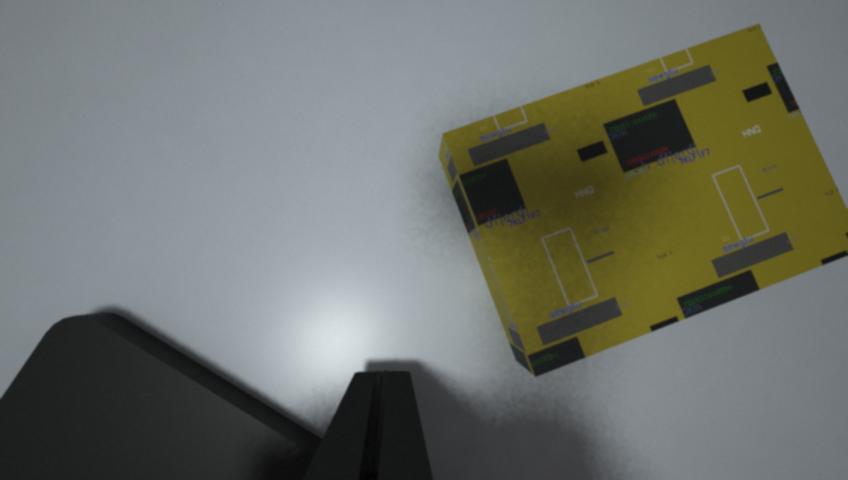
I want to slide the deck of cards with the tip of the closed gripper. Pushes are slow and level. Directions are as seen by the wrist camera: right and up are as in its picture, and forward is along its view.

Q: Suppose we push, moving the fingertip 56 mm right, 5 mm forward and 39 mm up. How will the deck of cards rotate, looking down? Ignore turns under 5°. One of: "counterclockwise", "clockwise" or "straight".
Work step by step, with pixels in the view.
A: The push goes from (383, 377) to (567, 242).
In the view, it goes mostly right.
The center of mass is at (632, 198). Projected to the push's height, it's at (626, 200).
The push's line passes through the center of mass.
Pushing right, through the center of mass, slides it with almost no turn.
Answer: straight
